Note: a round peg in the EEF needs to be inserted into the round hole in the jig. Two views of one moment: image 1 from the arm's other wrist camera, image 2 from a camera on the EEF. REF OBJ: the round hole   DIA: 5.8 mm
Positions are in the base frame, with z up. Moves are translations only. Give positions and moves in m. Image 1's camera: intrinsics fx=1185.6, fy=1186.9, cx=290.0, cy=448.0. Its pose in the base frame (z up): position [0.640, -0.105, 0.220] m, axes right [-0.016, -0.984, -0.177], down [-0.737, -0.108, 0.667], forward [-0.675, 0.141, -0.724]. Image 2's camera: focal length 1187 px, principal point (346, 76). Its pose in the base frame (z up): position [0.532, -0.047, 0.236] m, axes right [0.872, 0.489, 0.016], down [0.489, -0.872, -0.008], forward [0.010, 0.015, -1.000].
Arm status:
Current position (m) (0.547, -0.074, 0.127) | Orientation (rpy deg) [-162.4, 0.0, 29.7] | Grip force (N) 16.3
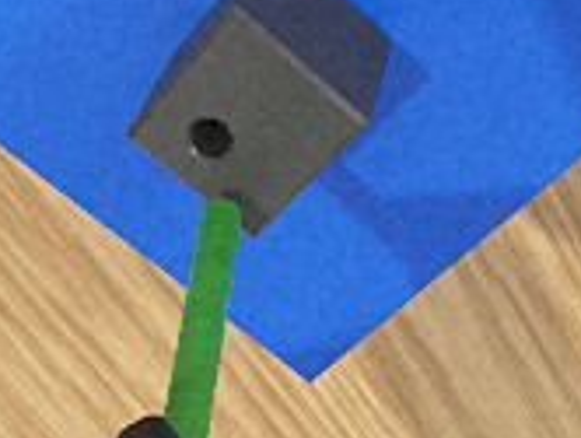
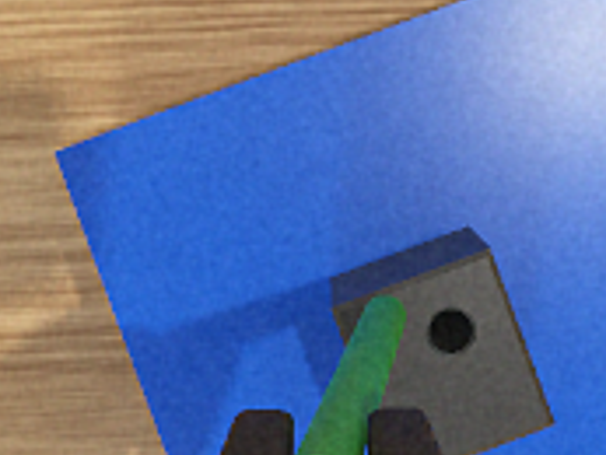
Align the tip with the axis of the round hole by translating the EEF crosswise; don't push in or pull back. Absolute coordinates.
(0.556, -0.072, 0.127)
